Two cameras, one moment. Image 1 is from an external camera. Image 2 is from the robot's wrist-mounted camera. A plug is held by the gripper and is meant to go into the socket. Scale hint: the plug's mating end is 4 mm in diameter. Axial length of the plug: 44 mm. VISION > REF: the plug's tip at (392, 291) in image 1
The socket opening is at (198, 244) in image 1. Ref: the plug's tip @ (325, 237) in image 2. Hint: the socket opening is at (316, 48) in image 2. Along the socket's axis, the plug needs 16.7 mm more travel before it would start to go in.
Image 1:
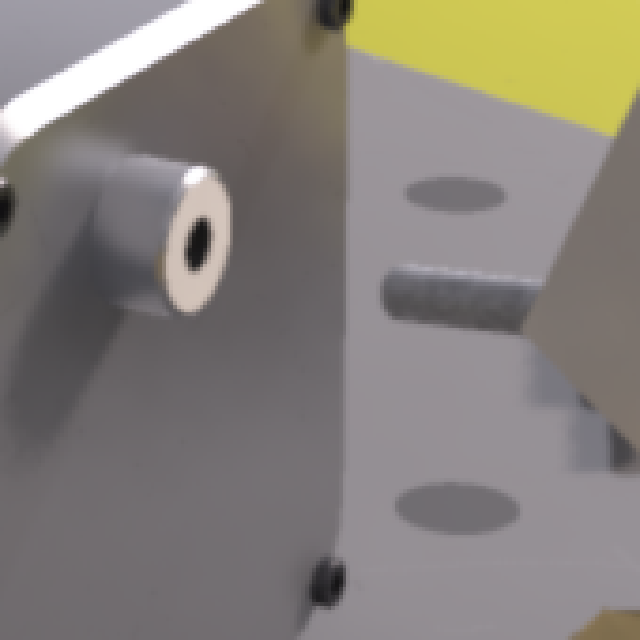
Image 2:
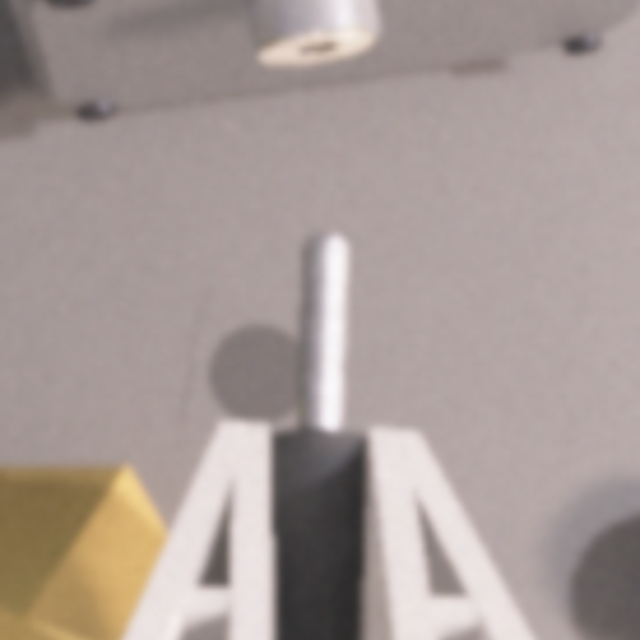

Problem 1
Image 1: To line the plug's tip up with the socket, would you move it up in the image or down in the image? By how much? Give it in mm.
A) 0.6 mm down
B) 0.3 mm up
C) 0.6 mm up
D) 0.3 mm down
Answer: C
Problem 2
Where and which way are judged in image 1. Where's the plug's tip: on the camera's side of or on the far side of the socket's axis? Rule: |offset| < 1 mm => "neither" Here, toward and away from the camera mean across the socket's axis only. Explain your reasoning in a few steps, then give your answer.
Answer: Image 1: tip at (392, 291), socket at (198, 244)
Image 2: tip at (325, 237), socket at (316, 48)
Let g be the gap along the axis, d the offset away from image 1's camera, and s the offset downward in image 1
s ≈ 0.6 mm
In image 1 it looks 14.3 mm out along the axis: 0.9 g + 0.44 d = 14.3
In image 2 it looks -1.7 mm across the axis (right is positive): 0.87 d - 0.49 s = -1.7
Solving: g = 16.7 mm, d = -1.6 mm
=> Camera's side
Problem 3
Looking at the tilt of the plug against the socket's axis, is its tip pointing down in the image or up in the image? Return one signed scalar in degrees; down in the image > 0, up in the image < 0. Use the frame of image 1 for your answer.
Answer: 4
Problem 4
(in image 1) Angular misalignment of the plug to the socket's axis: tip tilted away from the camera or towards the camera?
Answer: Away
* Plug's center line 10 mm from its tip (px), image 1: (506, 305)
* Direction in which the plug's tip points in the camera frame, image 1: [-0.70, -0.03, 0.71]
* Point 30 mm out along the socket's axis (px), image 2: (366, 383)
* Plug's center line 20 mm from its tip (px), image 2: (317, 460)
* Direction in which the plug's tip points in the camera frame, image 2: [0.04, -0.99, 0.16]
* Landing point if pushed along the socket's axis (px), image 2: (297, 50)
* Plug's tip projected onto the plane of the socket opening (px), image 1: (187, 250)
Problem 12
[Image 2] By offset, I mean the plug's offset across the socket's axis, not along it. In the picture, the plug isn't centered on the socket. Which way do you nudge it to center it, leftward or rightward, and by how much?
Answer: Rightward, 1.7 mm
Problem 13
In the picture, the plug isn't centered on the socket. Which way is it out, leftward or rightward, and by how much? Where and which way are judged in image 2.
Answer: Leftward, 1.7 mm
